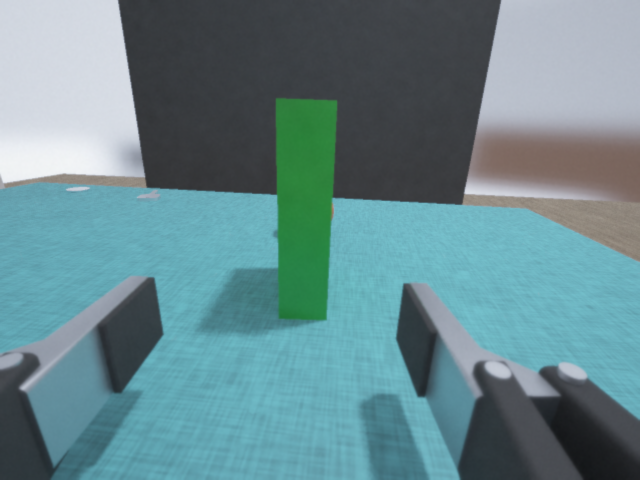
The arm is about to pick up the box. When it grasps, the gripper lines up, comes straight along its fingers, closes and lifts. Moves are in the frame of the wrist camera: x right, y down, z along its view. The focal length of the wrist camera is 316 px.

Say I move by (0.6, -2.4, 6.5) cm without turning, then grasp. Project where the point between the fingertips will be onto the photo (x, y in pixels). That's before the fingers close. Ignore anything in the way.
(305, 238)

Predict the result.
It's held firmly, and lifts cleanly.
